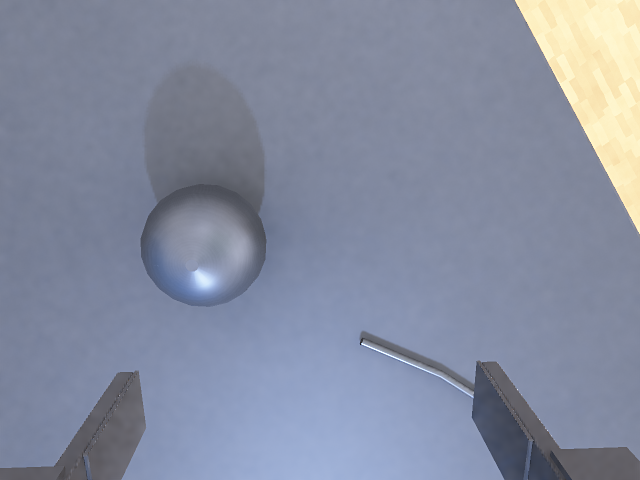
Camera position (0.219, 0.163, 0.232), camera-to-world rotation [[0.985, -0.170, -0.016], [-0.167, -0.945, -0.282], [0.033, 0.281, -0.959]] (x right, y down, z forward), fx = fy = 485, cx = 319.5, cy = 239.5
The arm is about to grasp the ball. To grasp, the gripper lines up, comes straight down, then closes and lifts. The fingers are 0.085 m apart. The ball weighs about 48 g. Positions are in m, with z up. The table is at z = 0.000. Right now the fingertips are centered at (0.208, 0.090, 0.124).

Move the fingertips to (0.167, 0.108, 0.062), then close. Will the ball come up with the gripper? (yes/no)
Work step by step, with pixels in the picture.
Open fingertips: (74, 277) and (305, 271)
Their height above the table: 0.062 m
Way in: clear.
Between the pads: nothing. They close 0.008 m short of it.
Answer: no
